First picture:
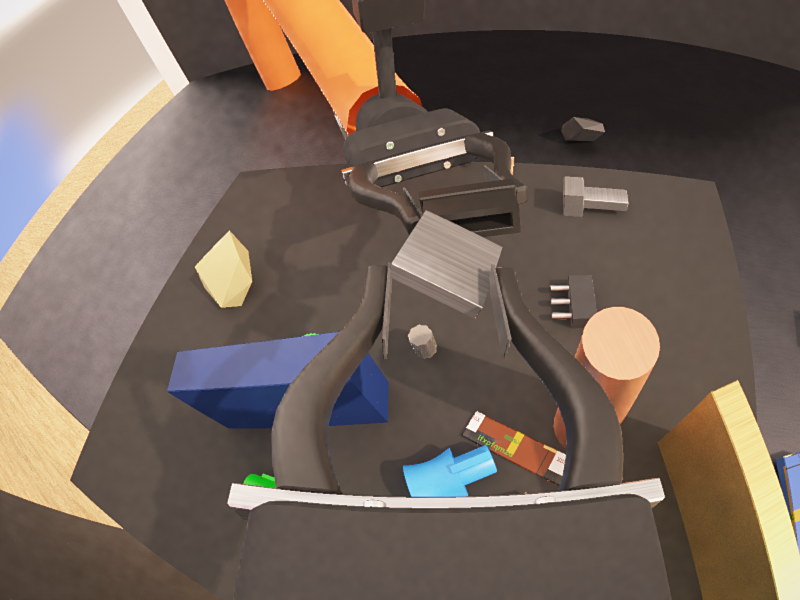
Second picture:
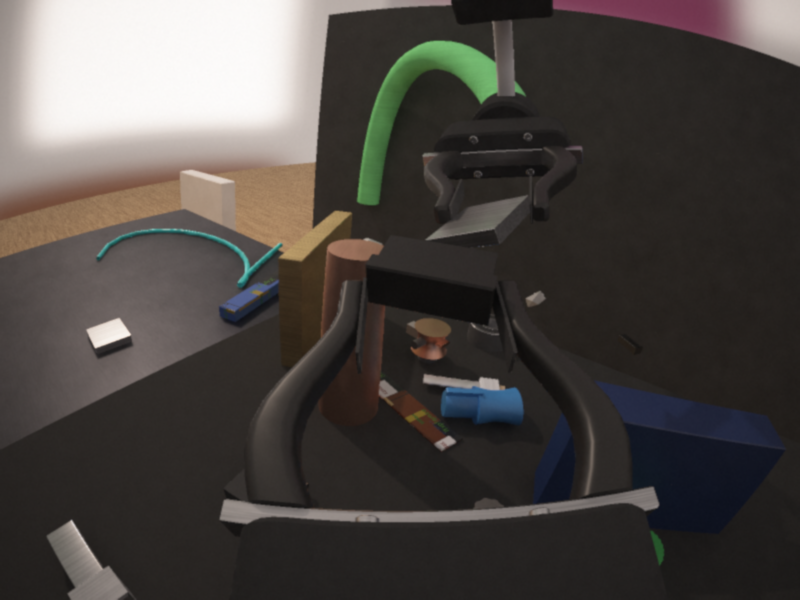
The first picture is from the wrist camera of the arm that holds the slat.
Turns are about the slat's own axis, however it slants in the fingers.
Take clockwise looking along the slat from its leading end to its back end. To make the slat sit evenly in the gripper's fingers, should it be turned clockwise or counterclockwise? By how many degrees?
clockwise, 16.2 degrees
